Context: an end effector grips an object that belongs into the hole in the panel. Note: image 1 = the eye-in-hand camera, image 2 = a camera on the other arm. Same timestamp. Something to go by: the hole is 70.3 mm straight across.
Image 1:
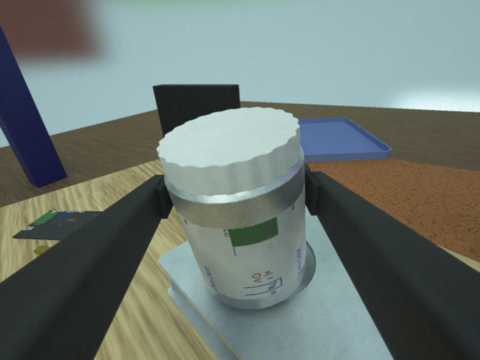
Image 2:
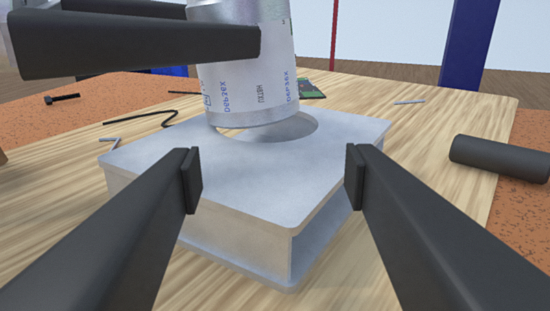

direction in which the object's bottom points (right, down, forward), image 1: [0.16, 0.83, 0.54]
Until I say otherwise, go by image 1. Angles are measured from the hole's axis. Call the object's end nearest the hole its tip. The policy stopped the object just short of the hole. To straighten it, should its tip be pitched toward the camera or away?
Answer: Its tip should be pitched toward the camera.
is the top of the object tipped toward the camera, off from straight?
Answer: yes
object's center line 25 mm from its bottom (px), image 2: (248, 78)
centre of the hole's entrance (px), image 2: (267, 122)
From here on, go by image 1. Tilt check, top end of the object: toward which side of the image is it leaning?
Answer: Left
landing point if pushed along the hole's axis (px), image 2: (253, 121)
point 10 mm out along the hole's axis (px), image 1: (260, 243)
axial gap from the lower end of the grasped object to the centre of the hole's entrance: 4.3 mm
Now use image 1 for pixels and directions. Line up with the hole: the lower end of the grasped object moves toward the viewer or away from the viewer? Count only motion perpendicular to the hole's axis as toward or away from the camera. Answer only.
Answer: away
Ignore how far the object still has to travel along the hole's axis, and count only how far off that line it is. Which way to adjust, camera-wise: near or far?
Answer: Far.
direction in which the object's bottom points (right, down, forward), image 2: [0.12, 0.92, 0.37]
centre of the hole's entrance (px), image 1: (260, 255)
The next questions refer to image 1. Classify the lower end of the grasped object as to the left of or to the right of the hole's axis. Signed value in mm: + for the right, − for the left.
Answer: -4.8
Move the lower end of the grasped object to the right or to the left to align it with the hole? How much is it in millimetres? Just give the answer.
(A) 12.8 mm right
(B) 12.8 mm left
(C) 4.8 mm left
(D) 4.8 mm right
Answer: D
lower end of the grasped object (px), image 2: (253, 115)
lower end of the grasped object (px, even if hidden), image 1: (253, 259)
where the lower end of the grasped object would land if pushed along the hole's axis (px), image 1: (253, 264)
